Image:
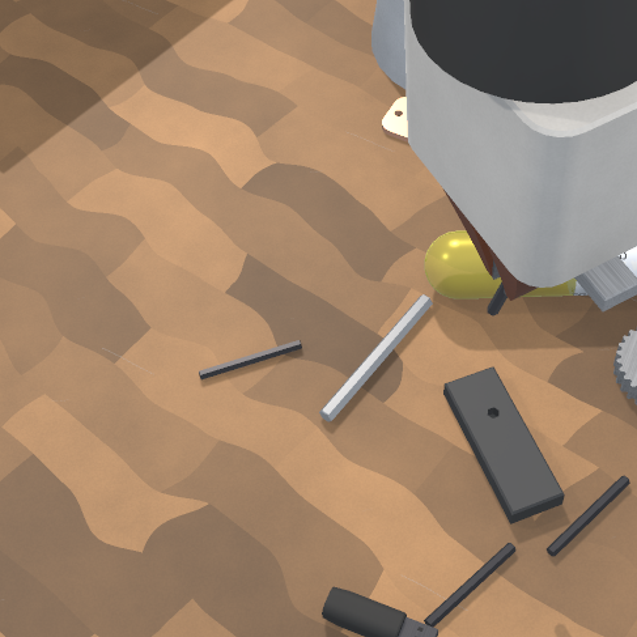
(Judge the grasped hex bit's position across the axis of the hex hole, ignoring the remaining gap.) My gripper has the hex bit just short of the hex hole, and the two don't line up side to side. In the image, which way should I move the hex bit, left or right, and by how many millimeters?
Right, 4.9 mm
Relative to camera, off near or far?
Near
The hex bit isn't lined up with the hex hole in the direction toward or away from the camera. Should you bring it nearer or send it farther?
Farther
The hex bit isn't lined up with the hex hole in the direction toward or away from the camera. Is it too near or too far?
Too near
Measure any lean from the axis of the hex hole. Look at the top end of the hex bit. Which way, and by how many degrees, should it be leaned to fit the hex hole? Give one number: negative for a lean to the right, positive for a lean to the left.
+14°
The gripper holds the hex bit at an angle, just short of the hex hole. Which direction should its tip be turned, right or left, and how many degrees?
Right, 14 degrees
